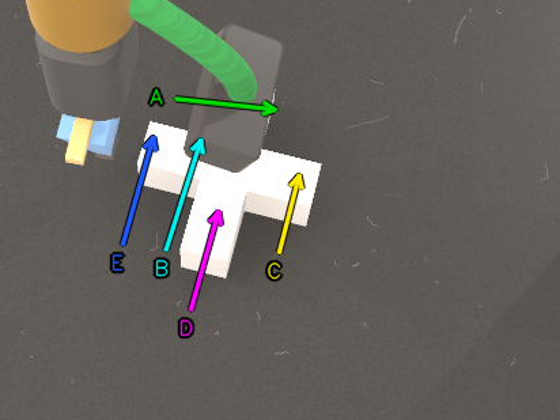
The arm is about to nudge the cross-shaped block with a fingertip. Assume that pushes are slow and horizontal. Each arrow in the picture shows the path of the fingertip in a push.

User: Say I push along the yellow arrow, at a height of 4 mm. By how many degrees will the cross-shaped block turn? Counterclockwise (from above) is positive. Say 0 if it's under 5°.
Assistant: 36
